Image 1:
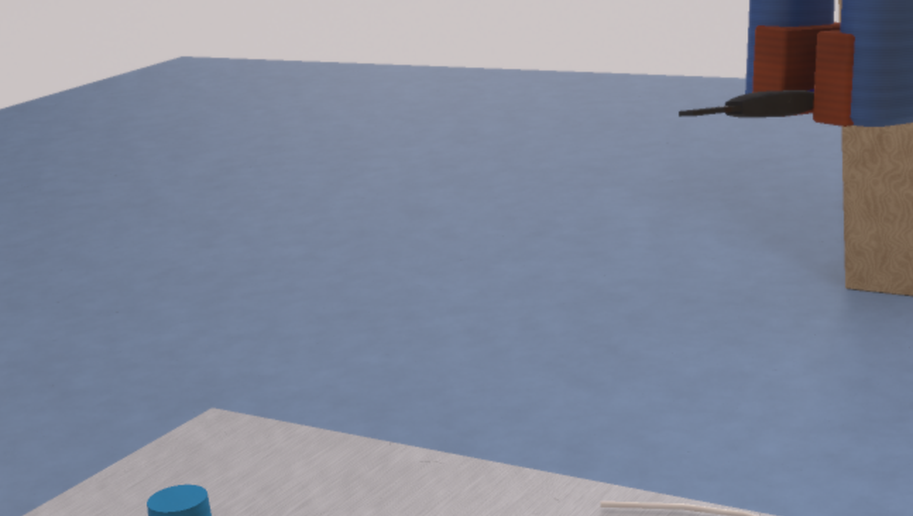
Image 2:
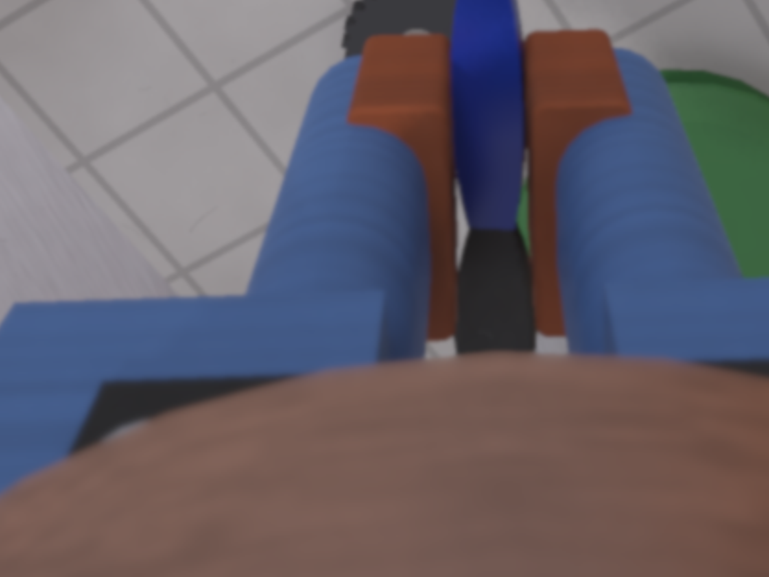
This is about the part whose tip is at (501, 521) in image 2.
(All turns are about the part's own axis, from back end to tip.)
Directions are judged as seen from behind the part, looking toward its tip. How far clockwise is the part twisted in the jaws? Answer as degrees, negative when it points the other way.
8
